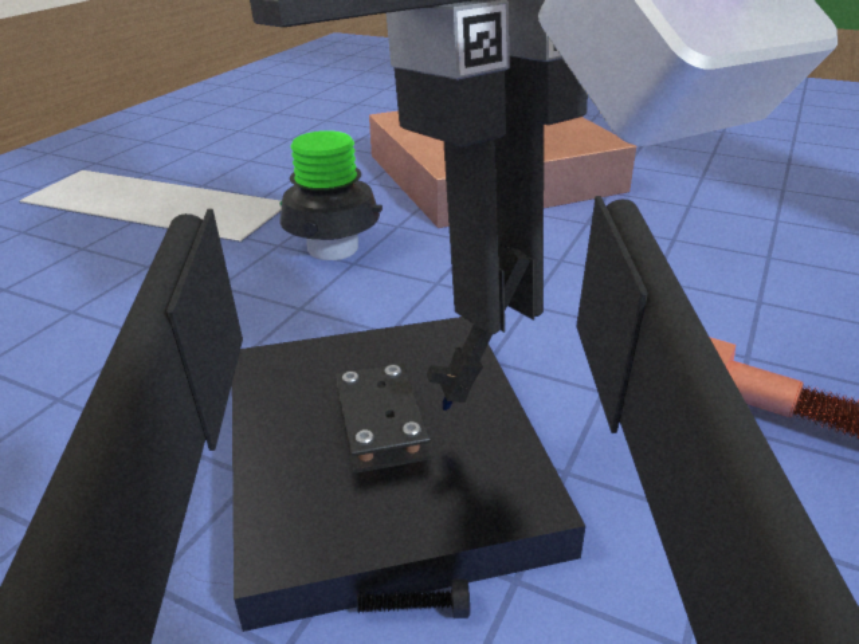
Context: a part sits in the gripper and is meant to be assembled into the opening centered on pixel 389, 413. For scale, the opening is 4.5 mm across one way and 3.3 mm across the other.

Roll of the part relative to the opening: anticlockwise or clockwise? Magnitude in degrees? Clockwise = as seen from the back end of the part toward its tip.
Hard to tell from this view: somewhere between 18 degrees clockwise and 26 degrees anticlockwise. I'd look again from closer, or from another side.
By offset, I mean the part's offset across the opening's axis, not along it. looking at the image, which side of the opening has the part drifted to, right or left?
right
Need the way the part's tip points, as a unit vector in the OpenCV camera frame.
[-0.36, 0.80, 0.48]
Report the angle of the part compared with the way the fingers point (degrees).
25 degrees
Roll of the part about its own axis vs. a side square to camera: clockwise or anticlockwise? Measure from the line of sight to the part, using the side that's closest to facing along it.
Anticlockwise
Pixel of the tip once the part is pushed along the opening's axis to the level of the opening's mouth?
(444, 412)
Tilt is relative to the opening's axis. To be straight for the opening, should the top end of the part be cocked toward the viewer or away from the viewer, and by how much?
Toward the viewer, 2°
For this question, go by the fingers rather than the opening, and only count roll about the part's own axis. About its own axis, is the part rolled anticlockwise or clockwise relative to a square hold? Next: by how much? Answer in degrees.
Unclear from this view: probably between 25 degrees clockwise and 20 degrees anticlockwise. A closer look or another angle would help.
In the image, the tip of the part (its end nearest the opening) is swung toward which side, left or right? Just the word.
left
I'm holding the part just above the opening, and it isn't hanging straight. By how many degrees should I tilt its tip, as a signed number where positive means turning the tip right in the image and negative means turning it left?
22°
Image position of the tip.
(444, 409)
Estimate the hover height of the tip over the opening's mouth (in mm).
1.4 mm
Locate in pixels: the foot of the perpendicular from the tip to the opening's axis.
(389, 411)
